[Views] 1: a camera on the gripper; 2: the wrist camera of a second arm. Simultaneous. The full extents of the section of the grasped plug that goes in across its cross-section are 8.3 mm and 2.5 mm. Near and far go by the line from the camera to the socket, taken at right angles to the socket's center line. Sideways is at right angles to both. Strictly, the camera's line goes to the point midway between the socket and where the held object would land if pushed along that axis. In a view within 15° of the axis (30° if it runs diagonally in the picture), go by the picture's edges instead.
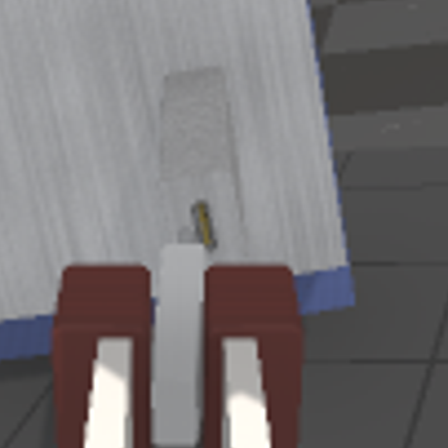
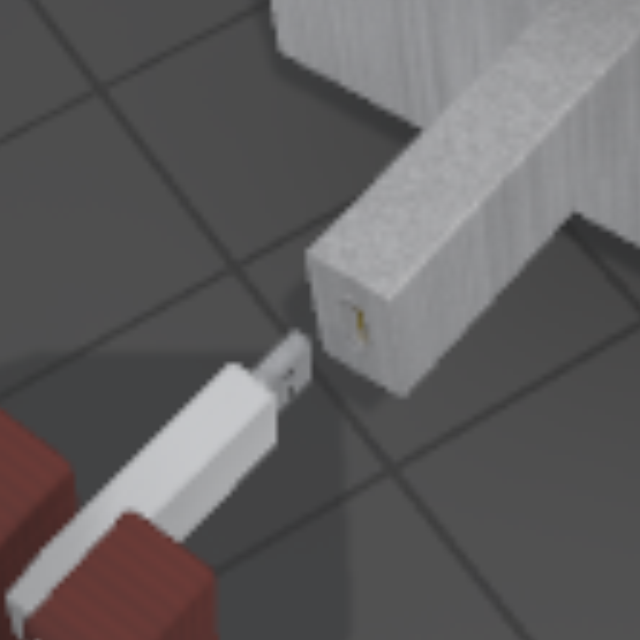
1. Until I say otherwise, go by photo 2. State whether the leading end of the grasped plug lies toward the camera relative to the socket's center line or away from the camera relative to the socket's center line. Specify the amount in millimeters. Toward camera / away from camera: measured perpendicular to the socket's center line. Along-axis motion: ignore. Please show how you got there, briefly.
Photo 2: tip at (303,353), socket at (355,326)
Photo 1: tip at (186,251), socket at (204,227)
Let g be the gap along the axis, d the offset away from photo 2's camera, and s the offset to the right in photo 2
s ≈ -1.9 mm
In photo 2 it looks 5.4 mm out along the axis: 0.91 g + 0.41 d = 5.4
In photo 1 it looks 3.4 mm out along the axis: 0.44 g + 0.84 d + 0.31 s = 3.4
Solving: g = 5.0 mm, d = 2.1 mm
=> 2.1 mm away

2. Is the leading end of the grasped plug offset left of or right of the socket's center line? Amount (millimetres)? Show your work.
Tip at (303,353), socket at (355,326)
Gap along the axis ≈ 5.0 mm
Pushed straight in, it lands at (335,319)
Its miss has a component of 19.4 px left
Scale that way ≈ 10.17 px/mm
Offset = 19.4 / 10.17 = 1.9 mm
=> 1.9 mm left

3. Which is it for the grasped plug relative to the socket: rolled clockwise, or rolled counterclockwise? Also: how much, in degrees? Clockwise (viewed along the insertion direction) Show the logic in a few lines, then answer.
Across its tip, its midline runs from (293,346) to (312,361)
Matched to the socket, that would run from (293,347) to (312,359)
So it's rolled about 10° clockwise
=> 10 degrees clockwise
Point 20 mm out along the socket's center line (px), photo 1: (205,295)
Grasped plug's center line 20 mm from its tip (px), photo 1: (181,326)
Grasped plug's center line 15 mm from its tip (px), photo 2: (200,456)
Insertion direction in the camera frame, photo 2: [0.55, -0.65, 0.52]
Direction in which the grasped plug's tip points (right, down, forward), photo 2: [0.58, -0.64, 0.50]
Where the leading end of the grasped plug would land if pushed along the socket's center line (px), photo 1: (187,236)

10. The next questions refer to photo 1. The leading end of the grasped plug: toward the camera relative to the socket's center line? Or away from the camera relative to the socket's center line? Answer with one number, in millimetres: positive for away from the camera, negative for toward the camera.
1.3

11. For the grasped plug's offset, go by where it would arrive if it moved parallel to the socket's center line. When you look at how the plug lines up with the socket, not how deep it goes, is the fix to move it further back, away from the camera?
No
